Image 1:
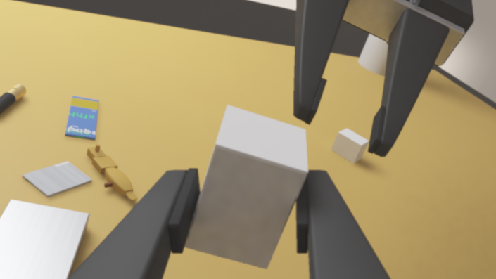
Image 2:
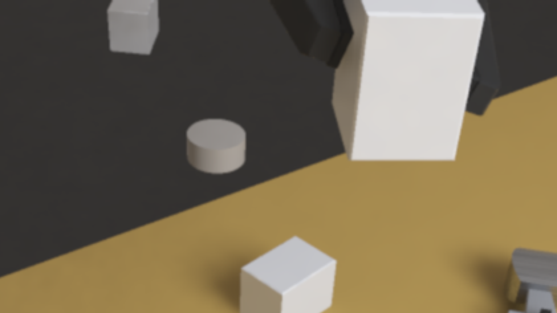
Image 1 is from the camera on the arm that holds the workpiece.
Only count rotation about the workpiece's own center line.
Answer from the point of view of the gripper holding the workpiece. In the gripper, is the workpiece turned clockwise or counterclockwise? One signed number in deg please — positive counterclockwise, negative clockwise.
-19
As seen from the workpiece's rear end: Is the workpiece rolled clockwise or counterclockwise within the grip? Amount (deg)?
clockwise, 19°
